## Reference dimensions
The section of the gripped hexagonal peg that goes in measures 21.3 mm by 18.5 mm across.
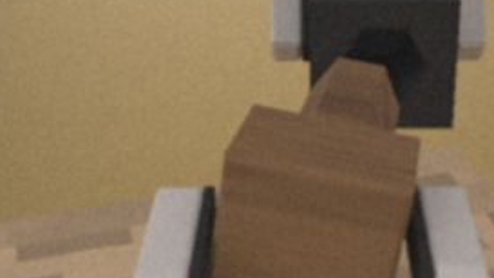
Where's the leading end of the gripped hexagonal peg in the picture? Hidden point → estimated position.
(355, 98)
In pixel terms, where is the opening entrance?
(383, 66)
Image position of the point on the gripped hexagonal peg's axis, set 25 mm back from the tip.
(344, 132)
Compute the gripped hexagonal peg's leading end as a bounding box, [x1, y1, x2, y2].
[317, 62, 392, 134]
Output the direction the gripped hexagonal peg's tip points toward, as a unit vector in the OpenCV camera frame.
[0.10, -0.40, 0.91]
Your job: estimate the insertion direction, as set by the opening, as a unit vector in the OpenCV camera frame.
[-0.03, -0.49, 0.87]
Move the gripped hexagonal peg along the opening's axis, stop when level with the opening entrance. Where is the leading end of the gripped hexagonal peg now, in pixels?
(351, 67)
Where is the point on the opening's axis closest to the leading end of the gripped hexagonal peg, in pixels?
(388, 98)
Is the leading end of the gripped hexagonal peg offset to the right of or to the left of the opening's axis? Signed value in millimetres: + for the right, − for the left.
-7.8
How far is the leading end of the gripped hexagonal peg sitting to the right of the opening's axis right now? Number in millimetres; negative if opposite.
-7.8
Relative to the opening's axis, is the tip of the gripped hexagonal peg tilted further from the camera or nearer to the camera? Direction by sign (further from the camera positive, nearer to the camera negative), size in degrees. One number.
7
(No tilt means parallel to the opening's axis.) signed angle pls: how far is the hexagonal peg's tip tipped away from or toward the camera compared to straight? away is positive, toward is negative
+7°
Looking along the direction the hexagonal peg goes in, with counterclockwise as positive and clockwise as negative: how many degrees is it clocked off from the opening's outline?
-9°
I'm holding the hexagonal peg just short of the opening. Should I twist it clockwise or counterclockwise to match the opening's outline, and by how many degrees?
Counterclockwise, 9 degrees.
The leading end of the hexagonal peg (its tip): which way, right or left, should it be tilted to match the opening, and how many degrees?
Left, 7°
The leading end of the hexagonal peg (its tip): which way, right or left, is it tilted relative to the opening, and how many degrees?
Right, 7°
